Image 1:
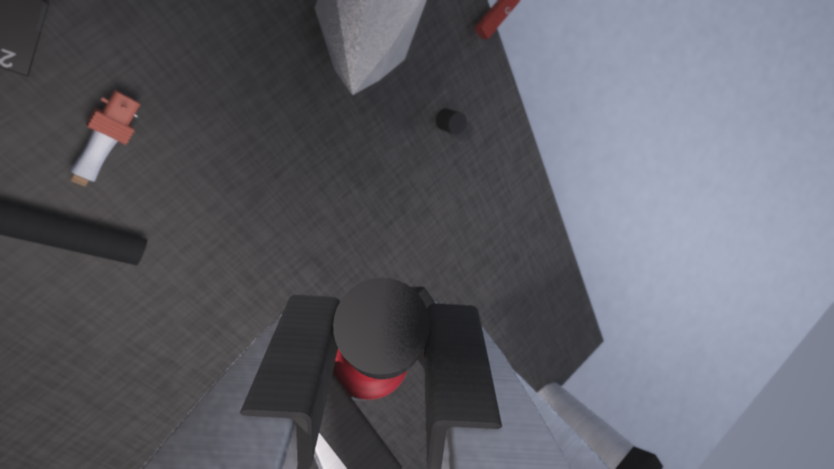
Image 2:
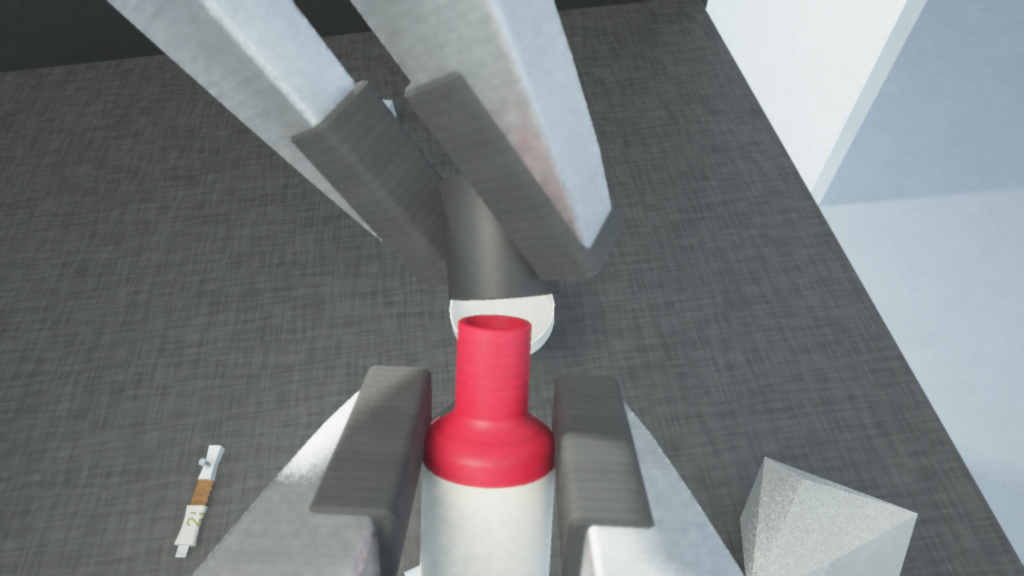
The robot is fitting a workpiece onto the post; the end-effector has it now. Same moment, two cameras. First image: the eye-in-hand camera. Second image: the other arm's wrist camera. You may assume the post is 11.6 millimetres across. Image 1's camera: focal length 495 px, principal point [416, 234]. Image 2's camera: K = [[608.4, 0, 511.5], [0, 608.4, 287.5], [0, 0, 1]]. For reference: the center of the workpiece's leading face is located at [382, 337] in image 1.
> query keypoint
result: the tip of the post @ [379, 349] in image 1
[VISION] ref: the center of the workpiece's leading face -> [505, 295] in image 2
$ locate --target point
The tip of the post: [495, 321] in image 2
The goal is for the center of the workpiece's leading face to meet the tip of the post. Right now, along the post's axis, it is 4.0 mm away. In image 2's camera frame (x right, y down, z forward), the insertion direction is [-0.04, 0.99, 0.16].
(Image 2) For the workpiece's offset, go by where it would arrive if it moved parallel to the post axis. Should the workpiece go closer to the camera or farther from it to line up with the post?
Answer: Closer

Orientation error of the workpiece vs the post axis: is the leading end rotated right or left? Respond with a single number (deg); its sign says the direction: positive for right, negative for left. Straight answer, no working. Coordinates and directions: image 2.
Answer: 6.4

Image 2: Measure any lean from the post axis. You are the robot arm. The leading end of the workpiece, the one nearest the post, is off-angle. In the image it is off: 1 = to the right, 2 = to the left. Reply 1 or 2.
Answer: 1

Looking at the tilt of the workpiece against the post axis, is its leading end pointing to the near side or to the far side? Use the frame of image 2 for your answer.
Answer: near side
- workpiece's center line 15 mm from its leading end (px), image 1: [381, 327]
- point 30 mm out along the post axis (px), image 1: [404, 331]
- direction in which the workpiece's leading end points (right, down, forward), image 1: [-0.05, 0.33, 0.94]
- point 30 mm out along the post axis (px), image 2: [503, 123]
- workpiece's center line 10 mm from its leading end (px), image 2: [500, 231]
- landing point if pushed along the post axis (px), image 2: [504, 320]
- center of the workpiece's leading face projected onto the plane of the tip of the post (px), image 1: [380, 339]
